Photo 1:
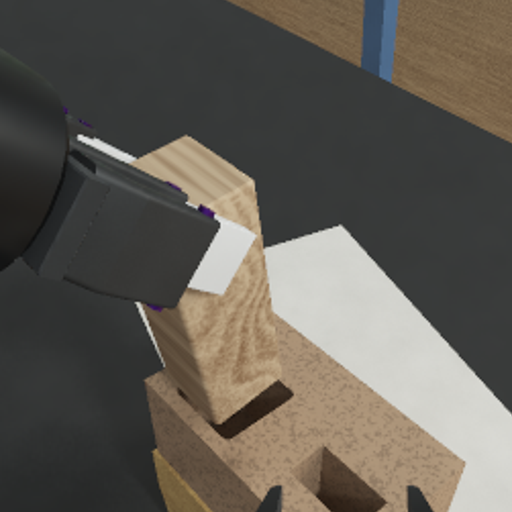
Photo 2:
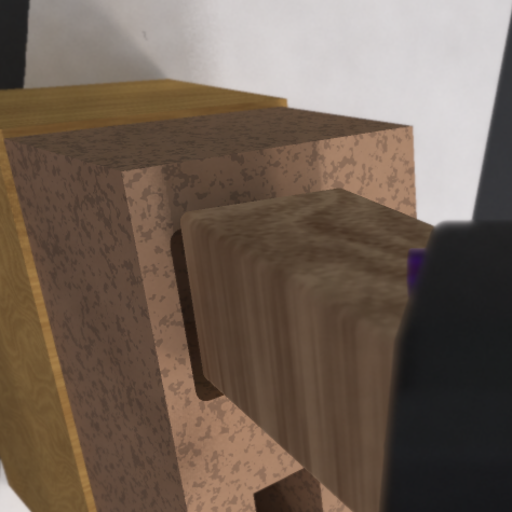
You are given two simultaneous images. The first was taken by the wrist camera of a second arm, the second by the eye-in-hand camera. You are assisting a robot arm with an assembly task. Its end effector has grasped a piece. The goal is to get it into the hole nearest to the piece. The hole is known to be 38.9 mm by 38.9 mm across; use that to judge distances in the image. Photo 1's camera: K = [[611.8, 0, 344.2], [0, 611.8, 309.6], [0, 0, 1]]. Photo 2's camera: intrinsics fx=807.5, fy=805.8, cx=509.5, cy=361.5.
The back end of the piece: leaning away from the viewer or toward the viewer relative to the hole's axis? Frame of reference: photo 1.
toward
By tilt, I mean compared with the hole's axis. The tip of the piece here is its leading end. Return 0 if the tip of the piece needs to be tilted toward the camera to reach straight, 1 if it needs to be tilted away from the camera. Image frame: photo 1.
0
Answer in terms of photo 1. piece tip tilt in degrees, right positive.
7
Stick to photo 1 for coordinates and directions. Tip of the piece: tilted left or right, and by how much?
Right by 7°
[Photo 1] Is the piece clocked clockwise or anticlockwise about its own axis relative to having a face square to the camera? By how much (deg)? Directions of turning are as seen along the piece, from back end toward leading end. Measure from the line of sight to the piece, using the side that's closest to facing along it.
anticlockwise, 26°
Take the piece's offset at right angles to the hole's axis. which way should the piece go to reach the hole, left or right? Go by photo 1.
right
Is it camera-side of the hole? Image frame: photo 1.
No.
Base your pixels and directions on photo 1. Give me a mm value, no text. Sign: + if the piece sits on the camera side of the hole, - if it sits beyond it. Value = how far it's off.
-4
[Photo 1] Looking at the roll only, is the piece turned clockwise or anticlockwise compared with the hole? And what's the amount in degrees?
0°
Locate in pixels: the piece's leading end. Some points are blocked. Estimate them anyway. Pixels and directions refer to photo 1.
[225, 376]
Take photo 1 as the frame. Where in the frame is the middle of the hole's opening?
[235, 391]
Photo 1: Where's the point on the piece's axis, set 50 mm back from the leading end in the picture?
[206, 302]
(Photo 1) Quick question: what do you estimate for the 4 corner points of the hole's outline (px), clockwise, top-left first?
[173, 388], [242, 348], [296, 395], [226, 442]
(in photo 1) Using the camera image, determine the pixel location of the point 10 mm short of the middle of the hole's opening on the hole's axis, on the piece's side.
[234, 376]
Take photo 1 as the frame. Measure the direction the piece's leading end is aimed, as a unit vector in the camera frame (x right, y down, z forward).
[0.00, 0.65, 0.76]
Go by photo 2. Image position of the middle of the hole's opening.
[263, 298]
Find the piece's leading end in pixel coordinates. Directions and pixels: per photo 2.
[274, 281]
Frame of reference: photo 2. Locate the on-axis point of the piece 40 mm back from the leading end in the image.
[374, 343]
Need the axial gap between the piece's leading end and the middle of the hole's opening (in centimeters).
0.6 cm
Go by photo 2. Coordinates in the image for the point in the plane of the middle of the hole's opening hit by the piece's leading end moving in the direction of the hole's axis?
[257, 275]
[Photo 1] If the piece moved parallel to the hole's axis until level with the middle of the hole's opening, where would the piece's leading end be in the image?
[226, 385]
